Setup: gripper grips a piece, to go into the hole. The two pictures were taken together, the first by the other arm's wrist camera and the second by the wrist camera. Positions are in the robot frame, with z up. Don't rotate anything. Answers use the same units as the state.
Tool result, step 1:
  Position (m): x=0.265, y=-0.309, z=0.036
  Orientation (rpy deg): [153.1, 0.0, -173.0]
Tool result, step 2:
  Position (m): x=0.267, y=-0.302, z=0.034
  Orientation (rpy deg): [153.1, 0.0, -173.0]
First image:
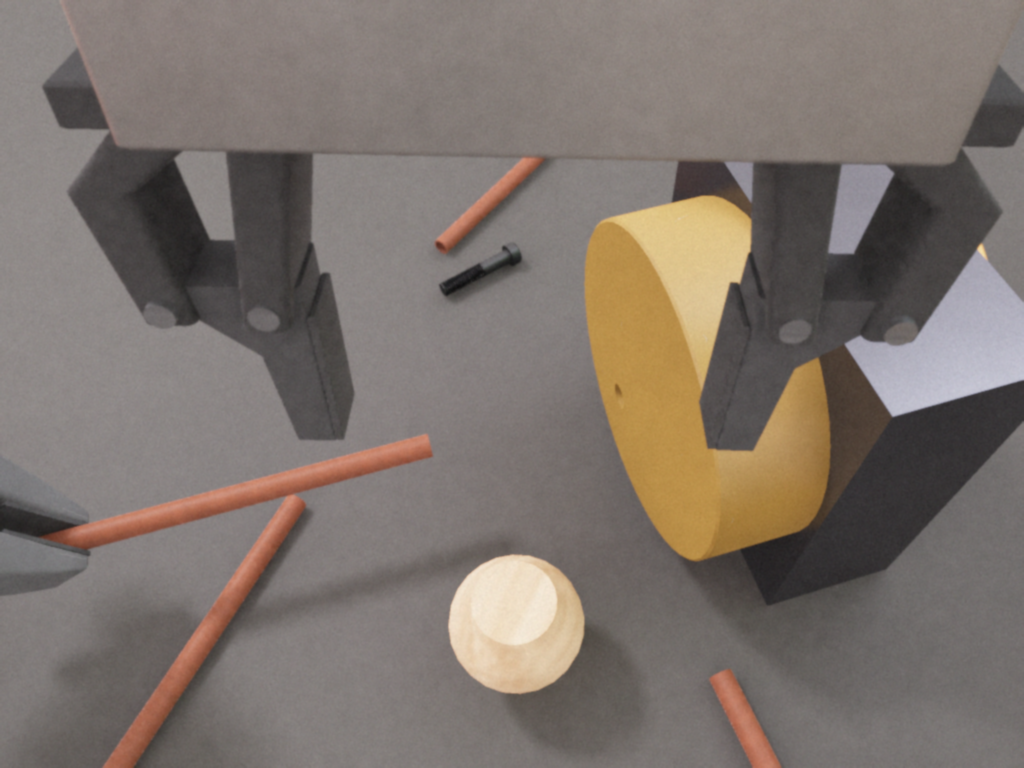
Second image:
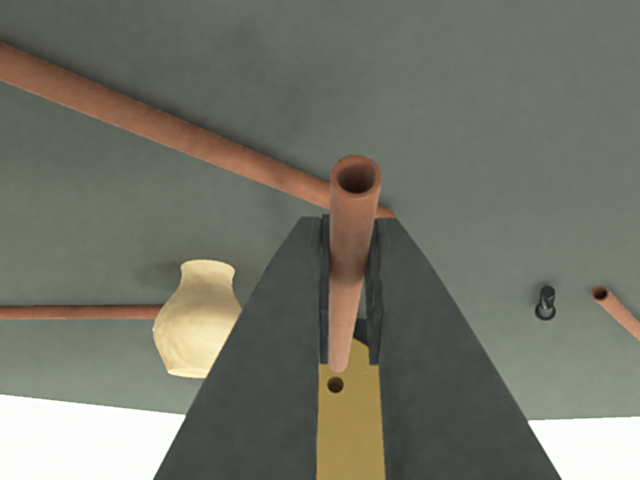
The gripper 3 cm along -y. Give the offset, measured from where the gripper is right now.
x=0.000, y=-0.030, z=0.000
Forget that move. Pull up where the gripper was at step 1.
x=0.265, y=-0.309, z=0.036
